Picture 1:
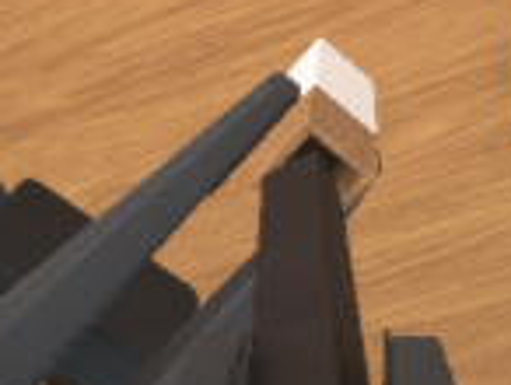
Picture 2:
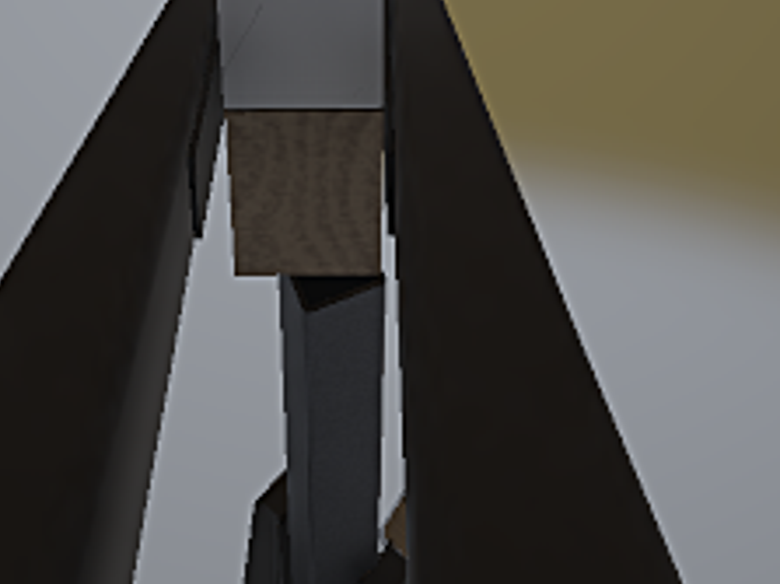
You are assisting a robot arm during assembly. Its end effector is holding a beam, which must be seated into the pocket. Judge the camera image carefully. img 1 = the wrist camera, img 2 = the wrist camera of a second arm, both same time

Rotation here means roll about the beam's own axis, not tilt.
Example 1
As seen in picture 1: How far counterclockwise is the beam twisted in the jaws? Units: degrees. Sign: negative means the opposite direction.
+27
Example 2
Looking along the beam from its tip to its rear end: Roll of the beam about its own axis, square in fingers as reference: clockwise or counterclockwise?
Clockwise
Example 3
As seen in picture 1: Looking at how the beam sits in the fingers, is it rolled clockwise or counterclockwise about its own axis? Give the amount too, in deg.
27 deg counterclockwise
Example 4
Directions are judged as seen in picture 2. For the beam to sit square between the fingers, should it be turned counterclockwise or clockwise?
Counterclockwise
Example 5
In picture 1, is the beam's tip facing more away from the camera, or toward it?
Away
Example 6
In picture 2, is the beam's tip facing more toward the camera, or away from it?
Toward
